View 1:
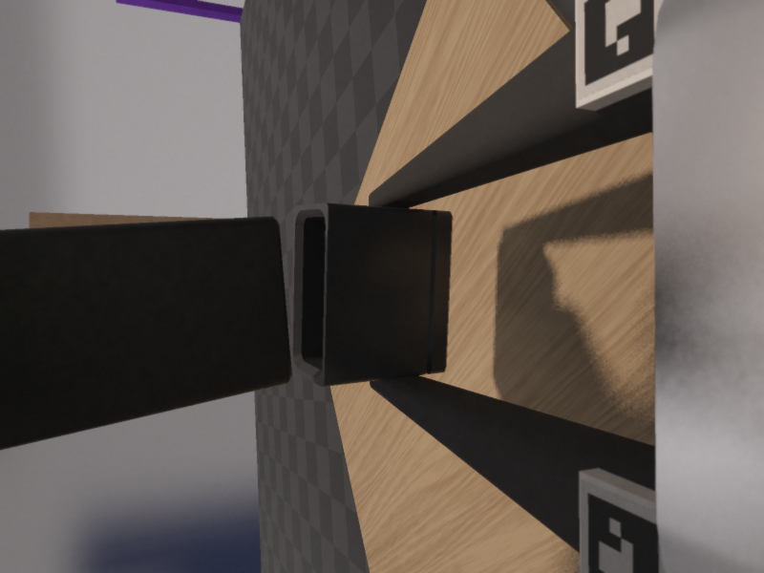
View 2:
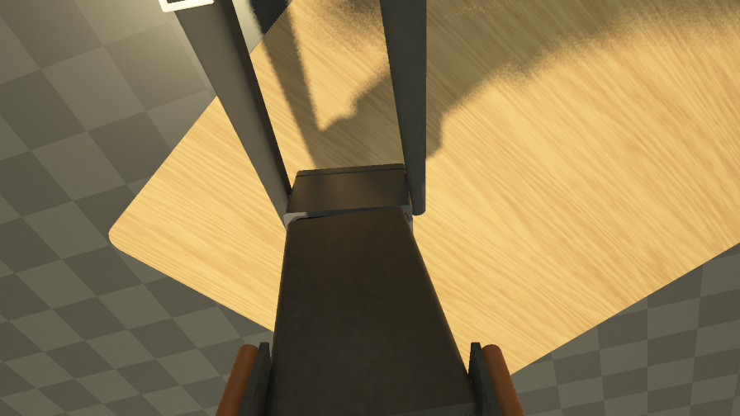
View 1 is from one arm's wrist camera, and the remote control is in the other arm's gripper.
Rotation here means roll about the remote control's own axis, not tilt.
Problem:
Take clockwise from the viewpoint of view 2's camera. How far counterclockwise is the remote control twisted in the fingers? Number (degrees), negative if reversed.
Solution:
6
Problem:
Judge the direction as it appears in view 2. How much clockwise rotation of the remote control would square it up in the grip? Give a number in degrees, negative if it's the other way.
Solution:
6
